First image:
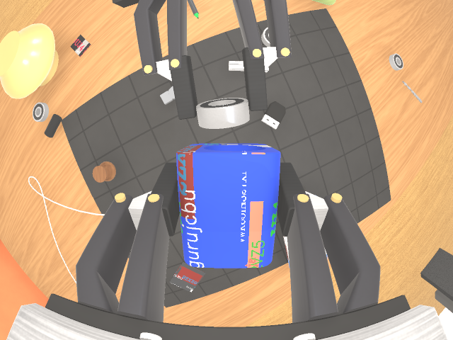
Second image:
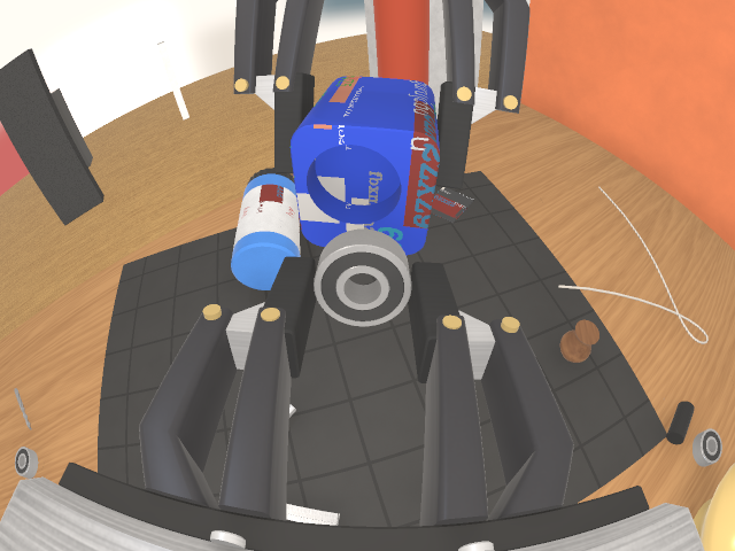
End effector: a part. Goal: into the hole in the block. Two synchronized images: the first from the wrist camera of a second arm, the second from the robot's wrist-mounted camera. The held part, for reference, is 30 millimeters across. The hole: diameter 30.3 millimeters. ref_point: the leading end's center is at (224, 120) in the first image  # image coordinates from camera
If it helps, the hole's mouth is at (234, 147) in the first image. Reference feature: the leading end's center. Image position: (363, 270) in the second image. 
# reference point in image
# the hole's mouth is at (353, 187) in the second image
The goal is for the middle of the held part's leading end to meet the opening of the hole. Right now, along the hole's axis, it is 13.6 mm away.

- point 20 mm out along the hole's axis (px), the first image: (234, 106)
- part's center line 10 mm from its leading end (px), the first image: (222, 104)
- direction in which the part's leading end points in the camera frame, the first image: [0.12, 0.87, 0.49]
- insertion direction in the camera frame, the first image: [0.00, 0.98, 0.22]
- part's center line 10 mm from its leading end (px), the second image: (362, 287)
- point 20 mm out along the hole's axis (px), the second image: (341, 228)
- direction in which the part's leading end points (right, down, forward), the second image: [0.02, -0.54, 0.84]
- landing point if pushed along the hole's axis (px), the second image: (368, 242)
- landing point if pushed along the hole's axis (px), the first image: (224, 143)
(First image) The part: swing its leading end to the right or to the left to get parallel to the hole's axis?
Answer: left
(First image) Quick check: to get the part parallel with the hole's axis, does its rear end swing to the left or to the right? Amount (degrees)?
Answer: 6° right
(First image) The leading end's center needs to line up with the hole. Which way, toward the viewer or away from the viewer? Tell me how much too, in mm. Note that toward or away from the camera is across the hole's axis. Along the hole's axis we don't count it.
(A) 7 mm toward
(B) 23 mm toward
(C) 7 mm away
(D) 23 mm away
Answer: B
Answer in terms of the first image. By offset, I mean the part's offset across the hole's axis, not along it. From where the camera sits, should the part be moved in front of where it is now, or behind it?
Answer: in front
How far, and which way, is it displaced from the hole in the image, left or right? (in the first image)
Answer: 6 mm left
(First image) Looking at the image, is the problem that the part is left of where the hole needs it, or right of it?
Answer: It's left of it.
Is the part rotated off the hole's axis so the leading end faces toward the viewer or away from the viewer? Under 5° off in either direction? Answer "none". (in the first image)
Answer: away
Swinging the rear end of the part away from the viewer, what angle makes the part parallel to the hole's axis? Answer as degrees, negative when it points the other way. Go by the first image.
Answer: 17
